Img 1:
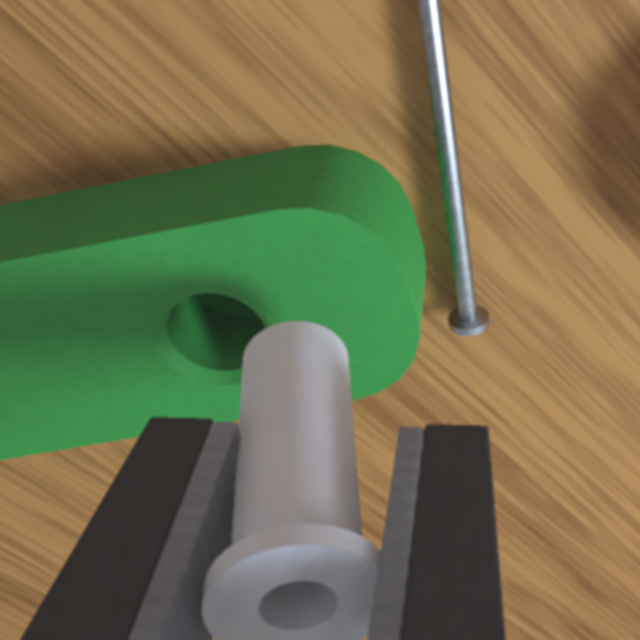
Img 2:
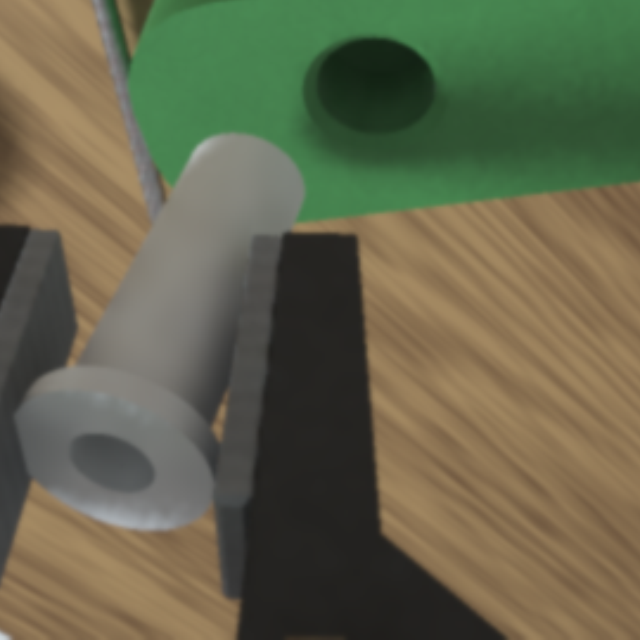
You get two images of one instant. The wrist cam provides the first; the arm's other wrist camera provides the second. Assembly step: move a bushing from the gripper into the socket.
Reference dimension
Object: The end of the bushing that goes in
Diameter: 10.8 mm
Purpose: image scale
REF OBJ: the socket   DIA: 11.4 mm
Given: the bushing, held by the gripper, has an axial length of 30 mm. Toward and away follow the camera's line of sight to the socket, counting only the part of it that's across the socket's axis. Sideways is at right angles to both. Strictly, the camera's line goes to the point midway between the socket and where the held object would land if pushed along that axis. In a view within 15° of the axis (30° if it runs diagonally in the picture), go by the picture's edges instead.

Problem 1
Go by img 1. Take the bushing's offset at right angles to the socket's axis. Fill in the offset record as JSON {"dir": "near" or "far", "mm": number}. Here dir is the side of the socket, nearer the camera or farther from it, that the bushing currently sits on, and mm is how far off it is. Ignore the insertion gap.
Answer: {"dir": "near", "mm": 7.5}
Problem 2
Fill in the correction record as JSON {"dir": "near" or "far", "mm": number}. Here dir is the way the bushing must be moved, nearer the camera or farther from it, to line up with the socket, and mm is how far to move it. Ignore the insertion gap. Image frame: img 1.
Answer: {"dir": "far", "mm": 7.5}
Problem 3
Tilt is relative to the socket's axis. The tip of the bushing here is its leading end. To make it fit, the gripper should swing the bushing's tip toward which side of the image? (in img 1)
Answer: Right
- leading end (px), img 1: (296, 362)
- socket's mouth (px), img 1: (214, 339)
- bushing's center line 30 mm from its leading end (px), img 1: (298, 604)
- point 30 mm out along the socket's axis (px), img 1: (134, 550)
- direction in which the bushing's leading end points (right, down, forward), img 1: [-0.19, -0.58, 0.80]
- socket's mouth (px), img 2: (375, 94)
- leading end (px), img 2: (246, 181)
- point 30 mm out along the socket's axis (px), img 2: (356, 343)
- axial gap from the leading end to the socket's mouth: 8.7 mm
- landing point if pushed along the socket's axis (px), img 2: (259, 122)
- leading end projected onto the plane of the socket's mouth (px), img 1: (308, 312)
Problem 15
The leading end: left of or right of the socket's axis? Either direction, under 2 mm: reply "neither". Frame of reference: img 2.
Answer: left
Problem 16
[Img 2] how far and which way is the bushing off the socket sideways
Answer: 10.5 mm left
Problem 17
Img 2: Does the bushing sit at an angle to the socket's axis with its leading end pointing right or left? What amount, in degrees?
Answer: right, 9.5°
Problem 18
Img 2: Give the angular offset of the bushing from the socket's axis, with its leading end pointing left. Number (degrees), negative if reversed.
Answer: -9.5
